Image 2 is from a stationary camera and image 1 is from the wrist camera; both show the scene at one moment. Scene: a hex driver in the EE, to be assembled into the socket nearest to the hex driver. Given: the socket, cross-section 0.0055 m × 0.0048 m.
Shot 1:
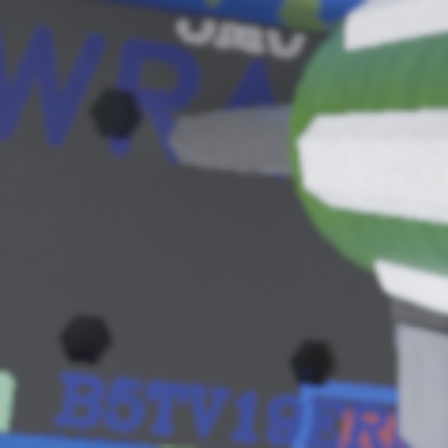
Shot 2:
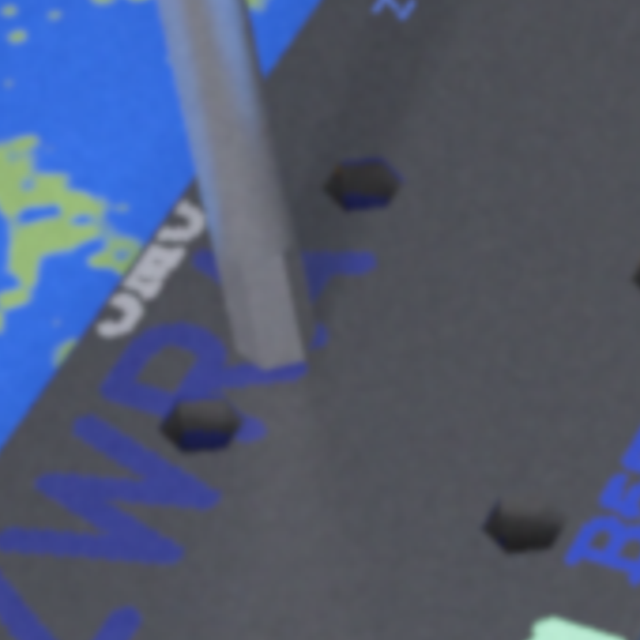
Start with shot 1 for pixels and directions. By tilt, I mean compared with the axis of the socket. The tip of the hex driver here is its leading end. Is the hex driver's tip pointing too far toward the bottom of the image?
Yes
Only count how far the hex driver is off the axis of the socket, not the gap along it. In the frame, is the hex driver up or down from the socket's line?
It's down from the line in the frame.
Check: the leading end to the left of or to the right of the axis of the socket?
Right
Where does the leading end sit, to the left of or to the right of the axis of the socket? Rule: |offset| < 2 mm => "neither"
Right
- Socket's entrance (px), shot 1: x=117, y=113
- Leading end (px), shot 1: x=194, y=140
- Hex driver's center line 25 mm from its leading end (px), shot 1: x=239, y=140
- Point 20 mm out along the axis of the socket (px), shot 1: x=141, y=125
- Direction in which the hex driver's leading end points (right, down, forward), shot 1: [-0.33, -0.07, 0.94]
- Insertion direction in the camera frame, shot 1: [-0.31, -0.13, 0.94]
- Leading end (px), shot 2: x=277, y=344
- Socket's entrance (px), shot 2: x=202, y=423
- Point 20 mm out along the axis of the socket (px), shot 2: x=166, y=203
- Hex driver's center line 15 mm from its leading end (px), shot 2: x=241, y=177
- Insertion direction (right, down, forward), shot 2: [-0.07, 0.67, 0.74]
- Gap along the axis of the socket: 0.3 mm
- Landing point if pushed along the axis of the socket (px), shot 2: x=278, y=347
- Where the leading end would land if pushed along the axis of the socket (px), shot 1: x=193, y=139
